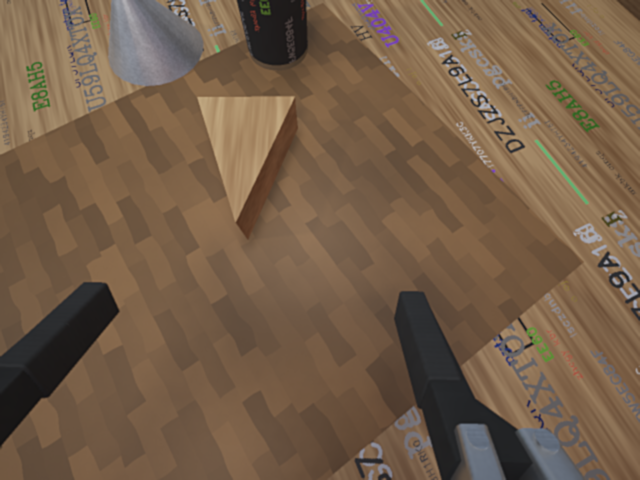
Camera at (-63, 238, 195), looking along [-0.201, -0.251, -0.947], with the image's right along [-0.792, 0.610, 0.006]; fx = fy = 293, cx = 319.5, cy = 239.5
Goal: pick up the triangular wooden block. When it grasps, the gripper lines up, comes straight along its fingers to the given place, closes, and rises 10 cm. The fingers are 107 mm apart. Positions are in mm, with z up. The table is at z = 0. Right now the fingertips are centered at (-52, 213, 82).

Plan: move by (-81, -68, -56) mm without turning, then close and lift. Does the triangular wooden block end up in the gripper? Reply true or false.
false

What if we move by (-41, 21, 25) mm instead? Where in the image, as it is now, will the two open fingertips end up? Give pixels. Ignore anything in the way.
(215, 259) and (563, 268)

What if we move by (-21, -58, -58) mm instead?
(166, 216) and (335, 221)
